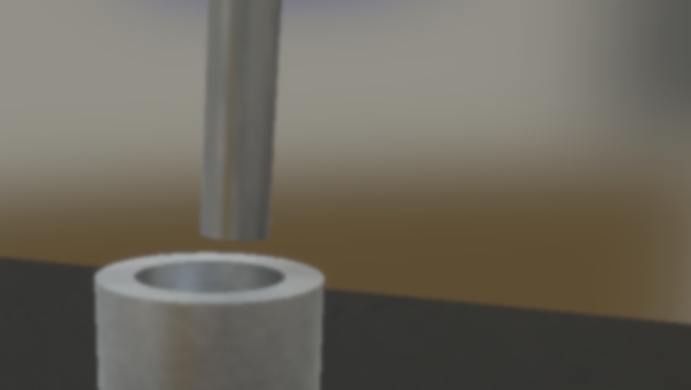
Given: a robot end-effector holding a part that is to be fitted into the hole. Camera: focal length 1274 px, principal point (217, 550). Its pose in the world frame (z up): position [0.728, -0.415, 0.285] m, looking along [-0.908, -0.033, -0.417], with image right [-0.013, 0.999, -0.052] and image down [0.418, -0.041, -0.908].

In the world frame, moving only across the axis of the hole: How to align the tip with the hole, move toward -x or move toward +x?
+x
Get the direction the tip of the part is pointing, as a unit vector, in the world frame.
[0.01, -0.09, -1.00]
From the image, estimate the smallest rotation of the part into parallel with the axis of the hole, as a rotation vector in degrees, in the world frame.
[2, 0, 0]
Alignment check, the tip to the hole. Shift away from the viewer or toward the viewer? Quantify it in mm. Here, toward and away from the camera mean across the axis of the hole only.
Toward, 3.3 mm
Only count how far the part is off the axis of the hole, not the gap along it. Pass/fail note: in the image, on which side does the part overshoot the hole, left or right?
Right
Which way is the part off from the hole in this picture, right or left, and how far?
Right, 2.0 mm
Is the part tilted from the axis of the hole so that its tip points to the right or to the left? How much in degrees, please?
Left, 2°
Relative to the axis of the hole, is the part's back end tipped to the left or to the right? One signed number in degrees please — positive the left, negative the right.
-2
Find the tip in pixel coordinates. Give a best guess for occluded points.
(235, 234)
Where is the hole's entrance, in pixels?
(209, 276)
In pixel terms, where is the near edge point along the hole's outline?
(208, 293)
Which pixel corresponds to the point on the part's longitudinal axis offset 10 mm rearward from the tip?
(240, 103)
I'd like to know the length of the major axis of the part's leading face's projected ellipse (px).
69 px
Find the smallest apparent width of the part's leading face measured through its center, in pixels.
13 px
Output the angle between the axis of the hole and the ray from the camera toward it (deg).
78°
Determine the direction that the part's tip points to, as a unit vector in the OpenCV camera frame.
[-0.04, 0.91, 0.41]
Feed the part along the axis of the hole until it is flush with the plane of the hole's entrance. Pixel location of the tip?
(234, 267)
